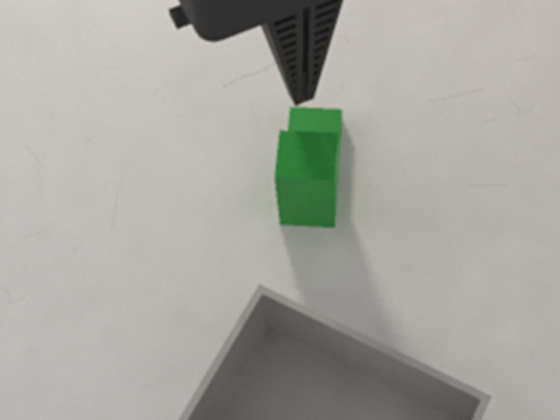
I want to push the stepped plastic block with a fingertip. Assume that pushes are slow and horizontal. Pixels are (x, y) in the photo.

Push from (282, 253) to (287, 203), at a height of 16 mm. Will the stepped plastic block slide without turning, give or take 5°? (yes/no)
no
